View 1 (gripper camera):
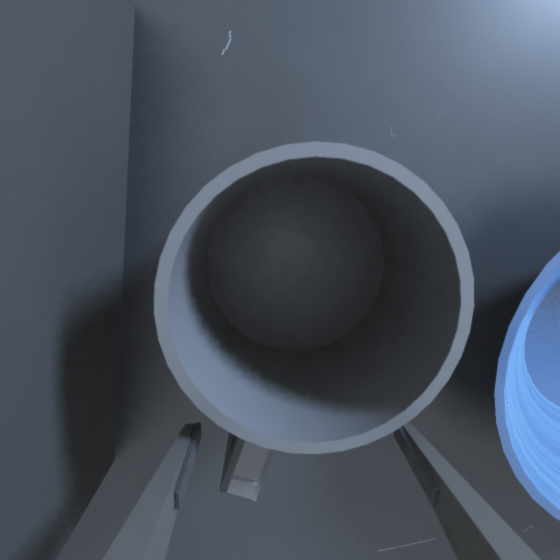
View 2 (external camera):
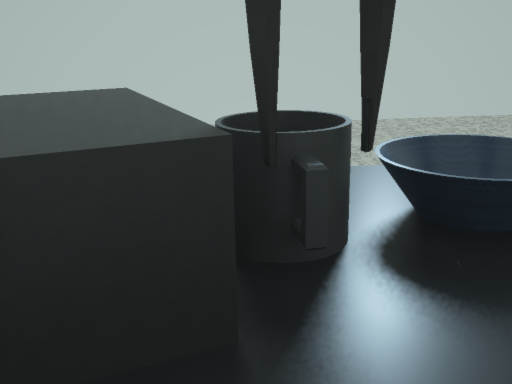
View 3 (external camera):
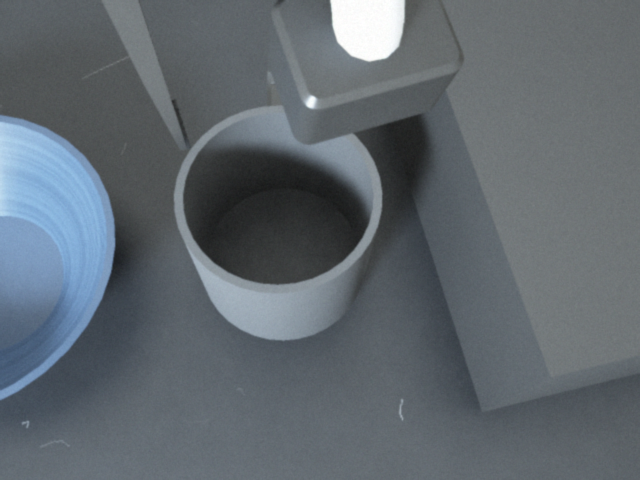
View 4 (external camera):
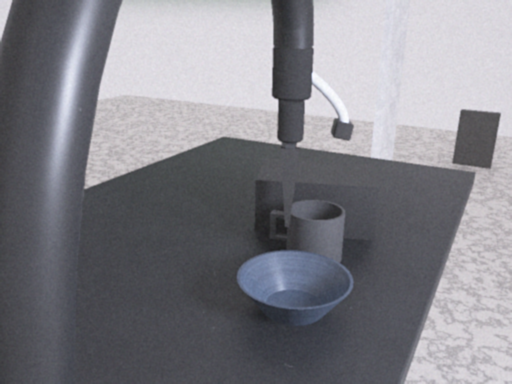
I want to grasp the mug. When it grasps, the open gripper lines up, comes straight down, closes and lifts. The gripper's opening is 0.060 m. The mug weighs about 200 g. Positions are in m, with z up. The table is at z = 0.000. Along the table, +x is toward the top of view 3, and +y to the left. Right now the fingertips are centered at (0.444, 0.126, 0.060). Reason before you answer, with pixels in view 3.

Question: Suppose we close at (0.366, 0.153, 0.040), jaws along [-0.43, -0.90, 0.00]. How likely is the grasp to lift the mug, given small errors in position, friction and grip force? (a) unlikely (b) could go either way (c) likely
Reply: Open fingertips: (127, 279) and (251, 338)
Their height above the table: 0.040 m
Way in: clear.
Between the pads: nothing. They close 0.006 m to the side of it.
Answer: a
